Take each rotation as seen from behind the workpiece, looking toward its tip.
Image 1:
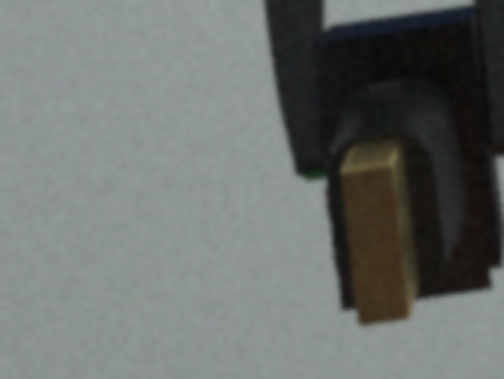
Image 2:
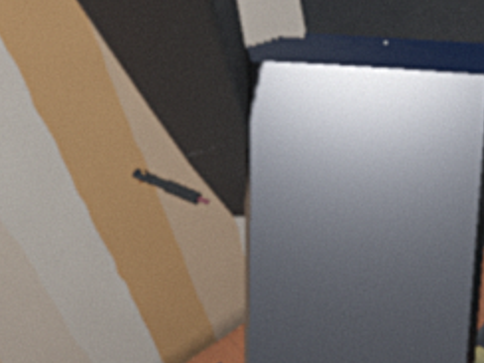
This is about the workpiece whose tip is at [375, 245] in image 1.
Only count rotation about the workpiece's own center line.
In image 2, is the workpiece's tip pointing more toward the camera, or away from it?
away
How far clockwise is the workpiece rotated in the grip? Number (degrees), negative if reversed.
4
